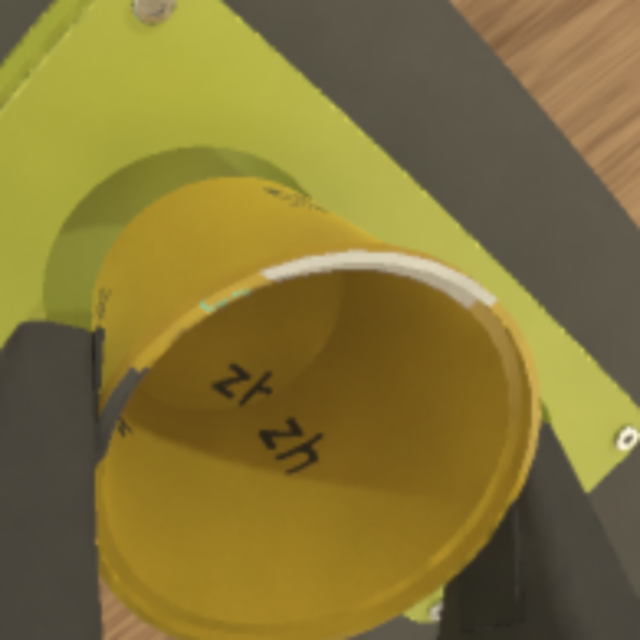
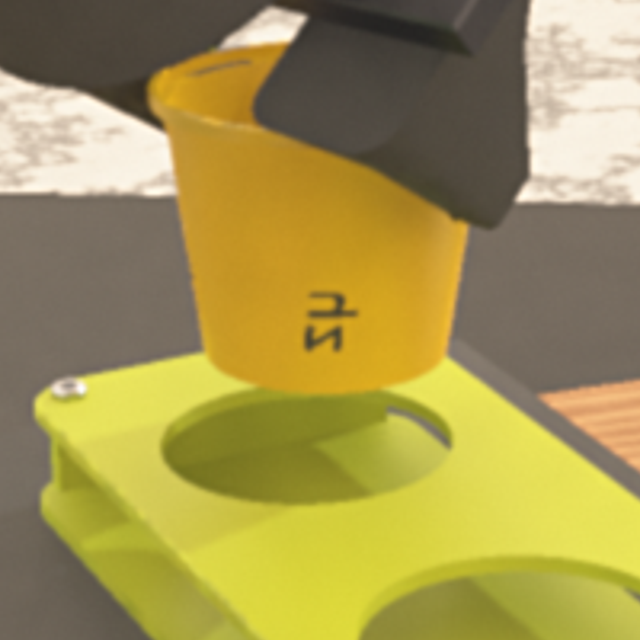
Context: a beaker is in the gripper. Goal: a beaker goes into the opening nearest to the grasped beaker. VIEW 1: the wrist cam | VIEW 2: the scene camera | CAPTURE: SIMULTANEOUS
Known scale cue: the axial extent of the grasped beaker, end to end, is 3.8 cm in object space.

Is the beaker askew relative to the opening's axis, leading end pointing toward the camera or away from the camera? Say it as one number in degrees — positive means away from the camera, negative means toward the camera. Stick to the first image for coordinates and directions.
+2

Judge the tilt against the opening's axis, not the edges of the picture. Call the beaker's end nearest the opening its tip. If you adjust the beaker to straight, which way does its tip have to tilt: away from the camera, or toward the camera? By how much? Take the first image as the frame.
Toward the camera, 2 degrees

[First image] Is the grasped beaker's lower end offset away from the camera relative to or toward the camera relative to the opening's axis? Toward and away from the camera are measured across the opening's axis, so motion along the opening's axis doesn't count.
toward

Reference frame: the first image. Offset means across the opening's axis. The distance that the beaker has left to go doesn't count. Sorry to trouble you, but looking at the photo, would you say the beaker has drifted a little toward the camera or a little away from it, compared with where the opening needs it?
toward

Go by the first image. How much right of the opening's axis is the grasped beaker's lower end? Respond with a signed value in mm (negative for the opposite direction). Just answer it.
+3
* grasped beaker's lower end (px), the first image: (223, 301)
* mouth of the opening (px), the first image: (190, 285)
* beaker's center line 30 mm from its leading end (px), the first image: (299, 434)
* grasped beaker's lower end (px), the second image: (325, 349)
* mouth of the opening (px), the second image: (306, 441)
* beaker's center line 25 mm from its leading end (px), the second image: (324, 174)
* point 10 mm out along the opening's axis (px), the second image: (304, 373)
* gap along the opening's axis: 12 mm
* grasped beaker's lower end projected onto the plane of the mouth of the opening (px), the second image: (327, 431)
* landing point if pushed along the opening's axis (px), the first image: (201, 257)
